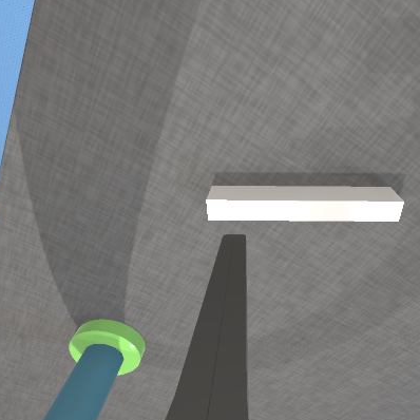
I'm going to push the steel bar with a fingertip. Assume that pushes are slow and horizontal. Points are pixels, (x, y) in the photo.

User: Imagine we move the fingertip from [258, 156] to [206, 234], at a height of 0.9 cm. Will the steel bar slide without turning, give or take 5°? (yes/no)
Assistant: no
